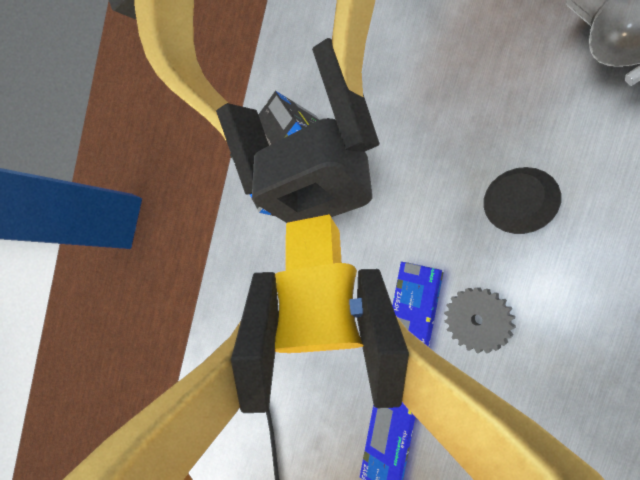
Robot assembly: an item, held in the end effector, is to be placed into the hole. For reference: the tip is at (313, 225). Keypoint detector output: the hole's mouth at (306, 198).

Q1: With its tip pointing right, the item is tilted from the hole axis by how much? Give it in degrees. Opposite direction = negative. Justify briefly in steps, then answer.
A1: Tip at (313, 225)
30 mm back along its center line: (315, 309)
If it were straight, that would be at (315, 309)
The difference has a component of 0.0 px right
At about 3.17 px/mm, that's 0.0 / 3.17 = 0.0 mm
Its rear end leans asin(0.0 / 30) = 0° that way
Answer: 0
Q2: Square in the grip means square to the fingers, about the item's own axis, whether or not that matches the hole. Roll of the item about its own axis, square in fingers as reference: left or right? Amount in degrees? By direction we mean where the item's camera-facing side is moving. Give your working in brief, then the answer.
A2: Across its tip, its midline runs from (293, 229) to (333, 221)
Square in the fingers, that would run from (291, 226) to (334, 225)
So it's rolled about 19° left
Answer: left, 19°
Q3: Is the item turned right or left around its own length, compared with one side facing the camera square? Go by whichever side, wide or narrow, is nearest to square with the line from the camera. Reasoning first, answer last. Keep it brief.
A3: Across its tip, its midline runs from (293, 229) to (333, 221)
Square to the camera, that would run from (291, 226) to (334, 225)
So it's rolled about 19° left
Answer: left
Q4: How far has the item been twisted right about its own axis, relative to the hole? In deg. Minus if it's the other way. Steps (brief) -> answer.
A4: Across its tip, its midline runs from (293, 229) to (333, 221)
Matched to the hole, that would run from (296, 231) to (331, 219)
So it's rolled about 15° right
Answer: 15
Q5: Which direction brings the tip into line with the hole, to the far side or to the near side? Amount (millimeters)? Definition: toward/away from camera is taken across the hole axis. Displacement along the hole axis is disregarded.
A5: far side, 0.2 mm
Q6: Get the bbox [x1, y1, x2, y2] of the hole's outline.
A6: [276, 182, 334, 212]
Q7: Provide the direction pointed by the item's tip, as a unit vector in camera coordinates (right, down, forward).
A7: [-0.04, -0.90, 0.43]
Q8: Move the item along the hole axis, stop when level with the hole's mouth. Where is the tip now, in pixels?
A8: (312, 198)
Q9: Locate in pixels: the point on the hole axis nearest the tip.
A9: (306, 226)
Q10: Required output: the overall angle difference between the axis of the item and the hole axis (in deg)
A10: 0°
